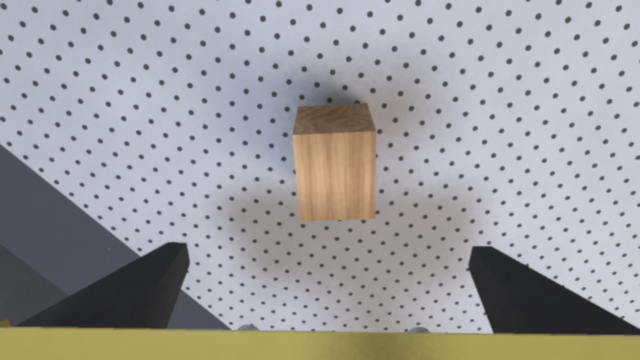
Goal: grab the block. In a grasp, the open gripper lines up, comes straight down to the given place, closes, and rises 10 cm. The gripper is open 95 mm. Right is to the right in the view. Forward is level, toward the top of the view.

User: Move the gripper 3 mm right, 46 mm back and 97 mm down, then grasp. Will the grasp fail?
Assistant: Yes
